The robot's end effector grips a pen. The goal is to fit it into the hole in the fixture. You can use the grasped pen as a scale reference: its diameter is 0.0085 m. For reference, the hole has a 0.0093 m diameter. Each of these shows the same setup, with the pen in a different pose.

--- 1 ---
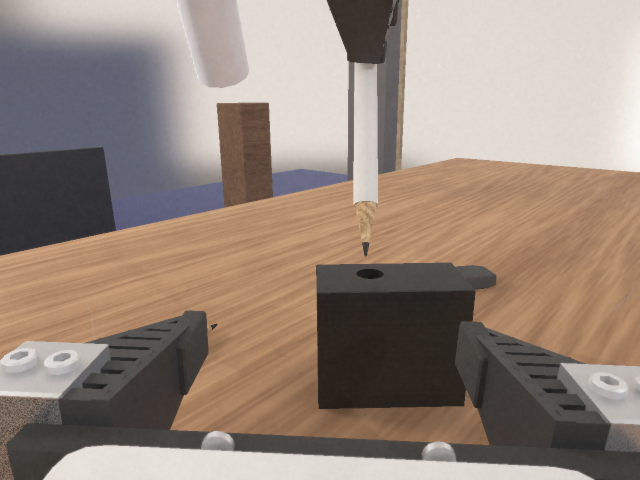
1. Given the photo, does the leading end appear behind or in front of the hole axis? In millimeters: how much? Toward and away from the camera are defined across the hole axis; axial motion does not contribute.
behind, 0.6 mm
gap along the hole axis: 6.1 mm

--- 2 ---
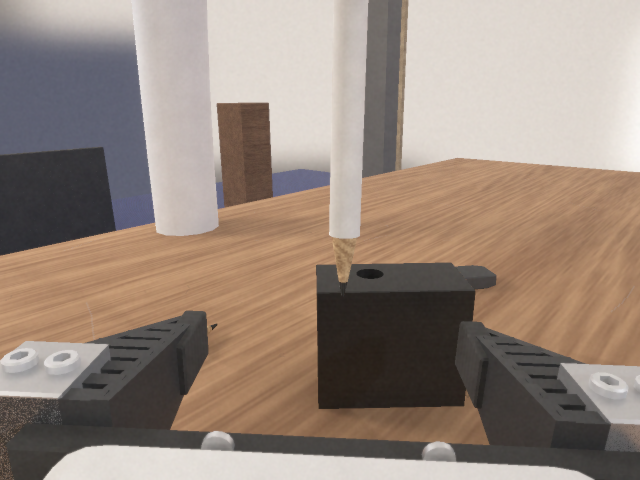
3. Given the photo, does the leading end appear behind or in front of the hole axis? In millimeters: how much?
in front, 24.0 mm
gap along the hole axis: 2.5 mm

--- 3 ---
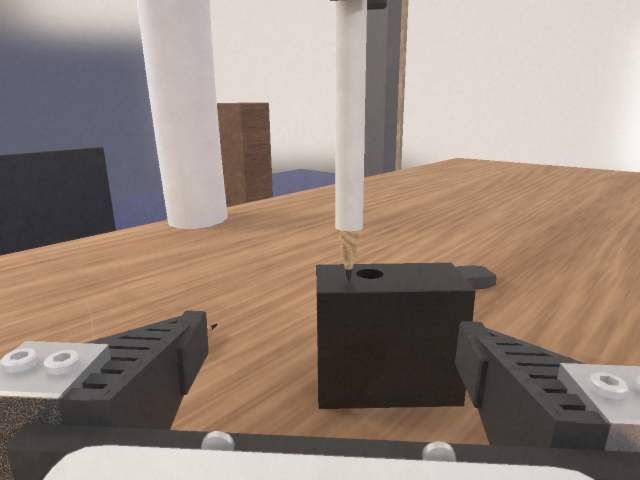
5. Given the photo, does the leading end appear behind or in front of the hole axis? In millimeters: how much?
in front, 7.3 mm
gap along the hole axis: 0.1 mm

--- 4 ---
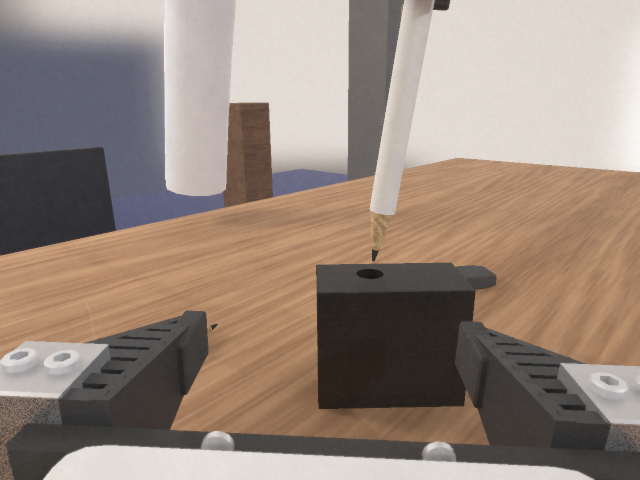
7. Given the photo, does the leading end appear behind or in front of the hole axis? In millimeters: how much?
behind, 4.7 mm
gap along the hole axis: 2.8 mm

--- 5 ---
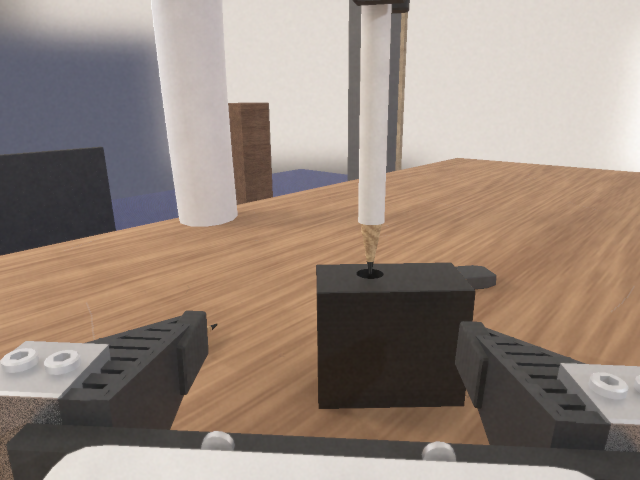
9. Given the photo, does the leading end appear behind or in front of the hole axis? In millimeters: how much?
0.0 mm
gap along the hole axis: 0.1 mm

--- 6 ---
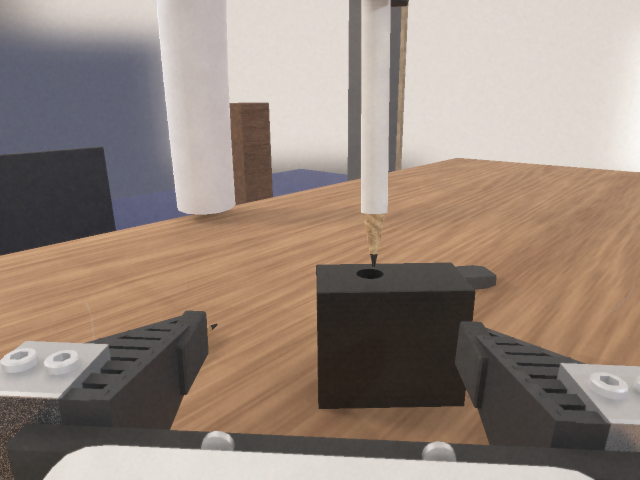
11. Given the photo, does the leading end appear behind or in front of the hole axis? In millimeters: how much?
in front, 3.3 mm
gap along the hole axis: 3.8 mm

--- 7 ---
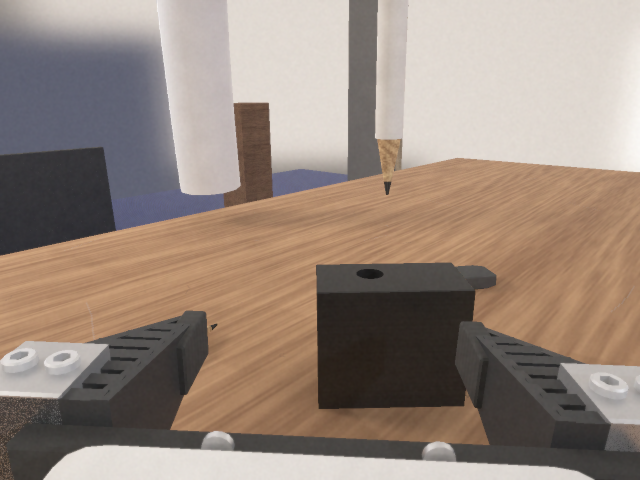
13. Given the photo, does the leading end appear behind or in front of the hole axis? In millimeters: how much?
behind, 2.2 mm
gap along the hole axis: 26.8 mm
